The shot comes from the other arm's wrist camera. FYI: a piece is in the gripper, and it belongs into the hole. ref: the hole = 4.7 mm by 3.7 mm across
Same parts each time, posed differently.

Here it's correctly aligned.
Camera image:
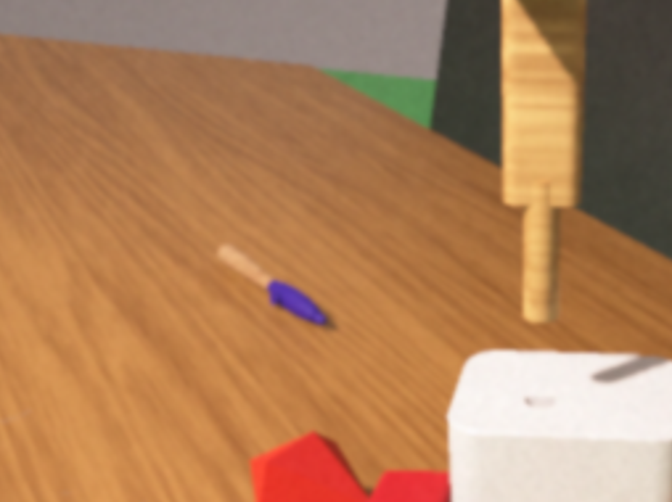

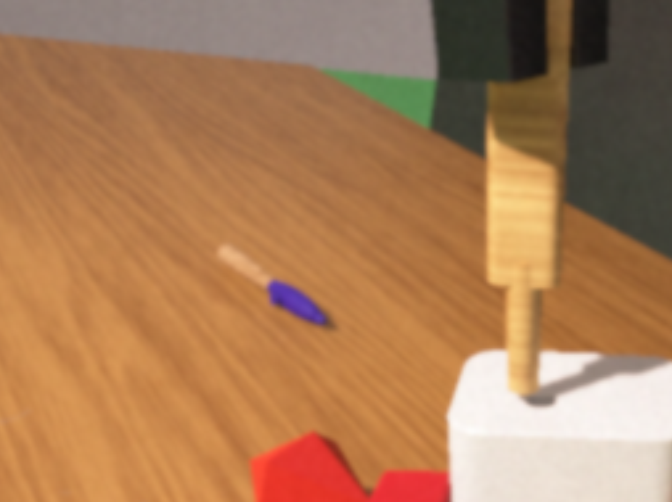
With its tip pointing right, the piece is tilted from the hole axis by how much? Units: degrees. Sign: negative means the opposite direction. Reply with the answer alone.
-1
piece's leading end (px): (522, 387)
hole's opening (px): (540, 400)
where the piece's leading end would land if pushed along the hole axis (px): (523, 400)

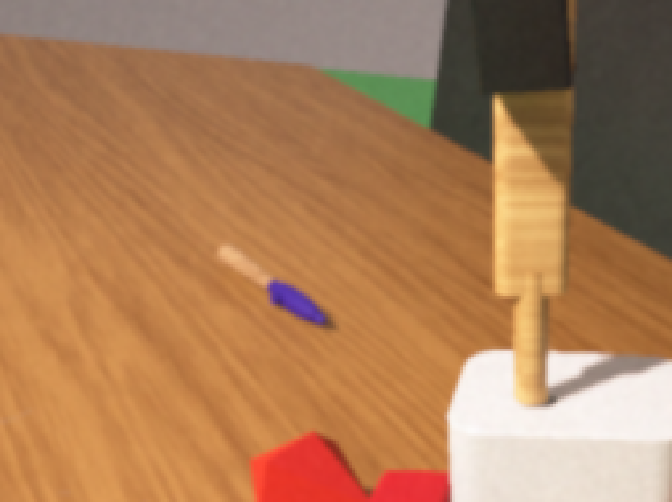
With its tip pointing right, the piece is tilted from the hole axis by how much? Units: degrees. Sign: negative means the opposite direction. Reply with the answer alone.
0
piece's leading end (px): (530, 399)
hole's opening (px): (540, 400)
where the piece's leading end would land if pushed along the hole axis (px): (530, 402)

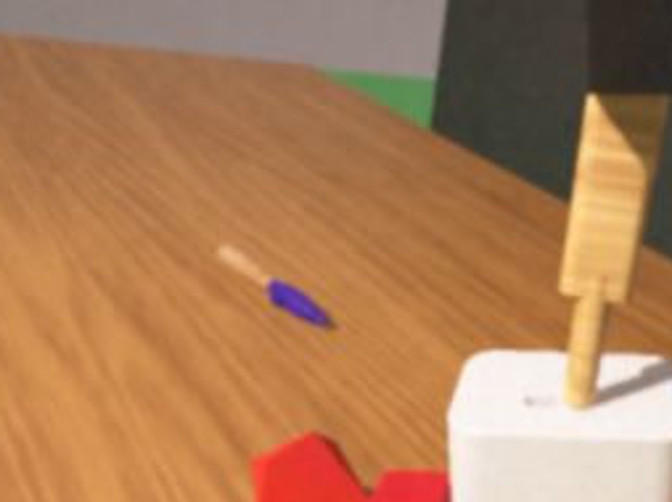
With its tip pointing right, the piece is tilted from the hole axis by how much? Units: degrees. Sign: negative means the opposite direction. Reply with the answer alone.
-7
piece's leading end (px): (577, 401)
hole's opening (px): (540, 400)
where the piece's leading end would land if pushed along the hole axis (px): (577, 404)

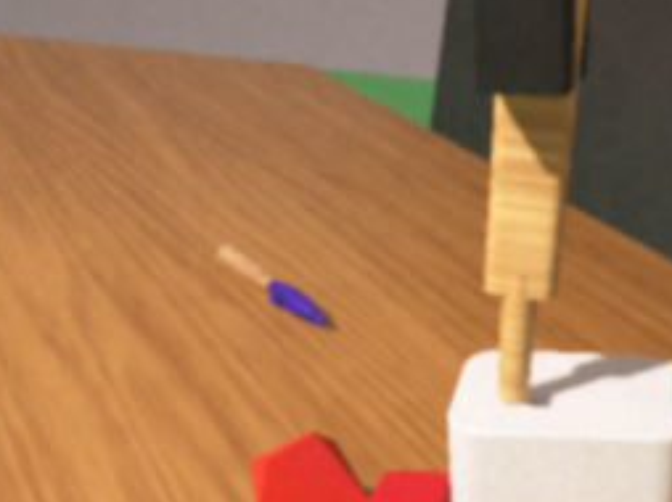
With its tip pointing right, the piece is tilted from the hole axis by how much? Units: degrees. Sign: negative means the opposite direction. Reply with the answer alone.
-4
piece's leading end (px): (512, 396)
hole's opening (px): (540, 400)
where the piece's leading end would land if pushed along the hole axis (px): (512, 400)

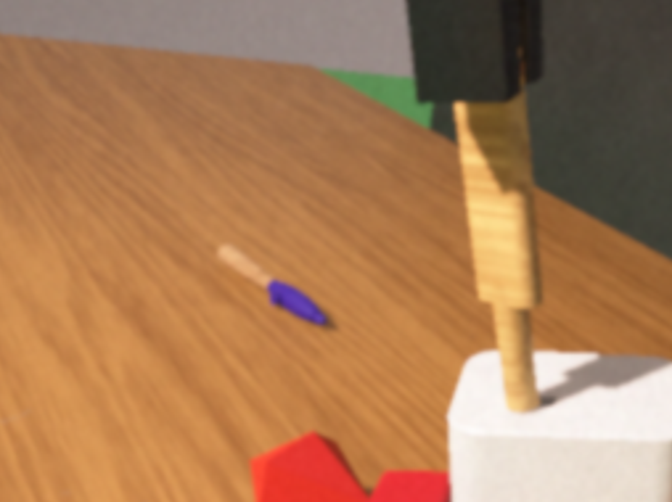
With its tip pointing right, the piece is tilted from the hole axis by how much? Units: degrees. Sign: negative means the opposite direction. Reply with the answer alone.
5
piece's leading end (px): (522, 405)
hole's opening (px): (540, 400)
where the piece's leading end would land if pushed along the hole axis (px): (522, 407)

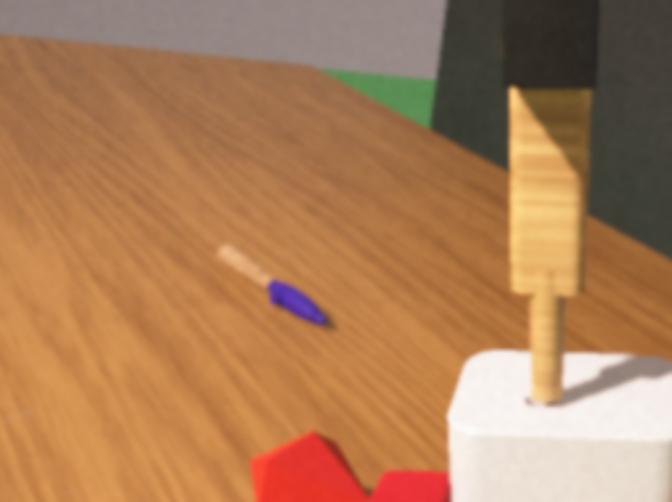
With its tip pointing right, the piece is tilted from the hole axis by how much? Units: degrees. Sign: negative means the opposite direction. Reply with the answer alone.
0
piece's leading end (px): (546, 395)
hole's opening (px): (540, 400)
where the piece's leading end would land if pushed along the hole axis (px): (546, 403)

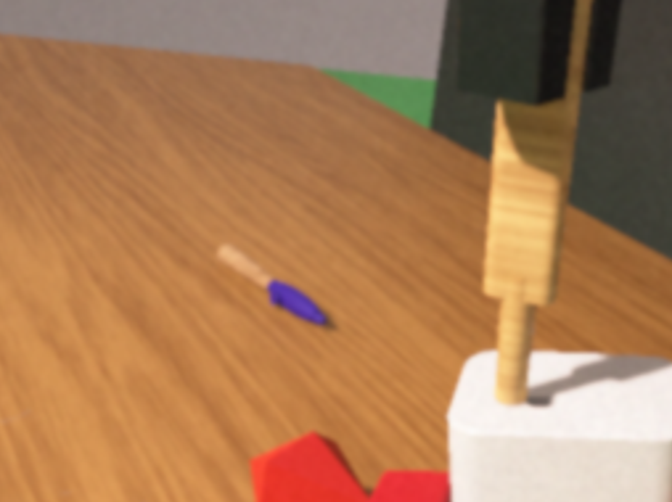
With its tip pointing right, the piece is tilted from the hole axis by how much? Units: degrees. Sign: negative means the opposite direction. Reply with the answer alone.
-5
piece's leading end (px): (509, 398)
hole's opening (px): (540, 400)
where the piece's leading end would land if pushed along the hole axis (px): (509, 400)
